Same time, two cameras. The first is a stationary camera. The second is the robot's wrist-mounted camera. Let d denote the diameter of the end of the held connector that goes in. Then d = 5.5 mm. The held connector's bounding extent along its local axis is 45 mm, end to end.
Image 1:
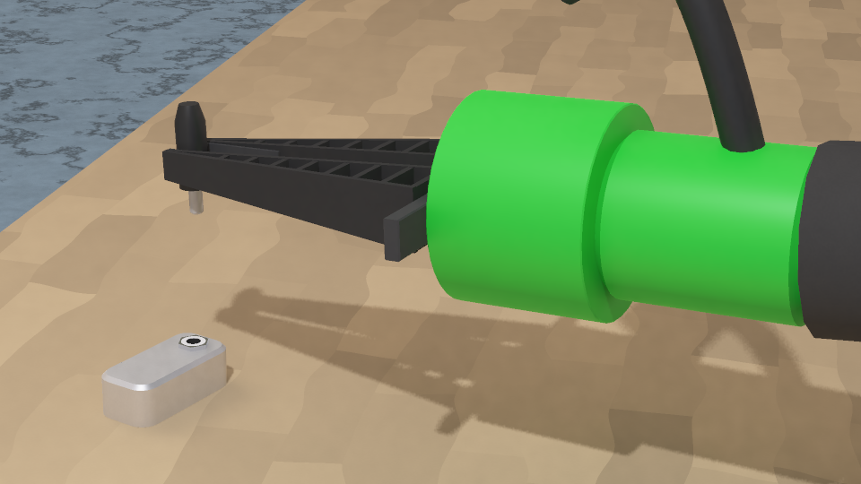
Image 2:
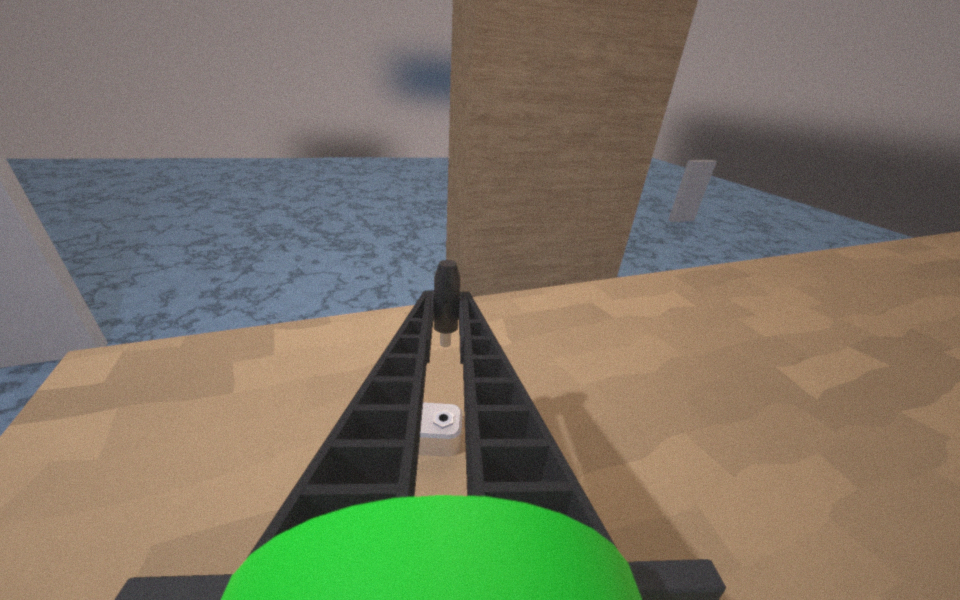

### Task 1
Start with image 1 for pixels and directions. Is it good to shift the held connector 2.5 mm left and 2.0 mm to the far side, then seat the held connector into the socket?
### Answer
Not yet. Swing the held connector's top 3° right and 2° to the near side, pivoting on its tip. Then make that move, and guide it straight in.
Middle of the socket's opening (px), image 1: (193, 341)
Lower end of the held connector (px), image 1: (196, 213)
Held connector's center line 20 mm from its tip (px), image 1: (193, 165)
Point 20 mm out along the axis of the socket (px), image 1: (192, 296)
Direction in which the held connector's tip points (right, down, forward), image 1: [0.02, 0.95, 0.32]
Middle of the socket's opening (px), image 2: (443, 417)
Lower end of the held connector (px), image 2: (445, 345)
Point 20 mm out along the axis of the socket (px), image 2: (444, 393)
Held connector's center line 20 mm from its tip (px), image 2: (446, 311)
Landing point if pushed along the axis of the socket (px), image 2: (443, 422)
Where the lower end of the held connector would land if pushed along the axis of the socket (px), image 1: (199, 342)
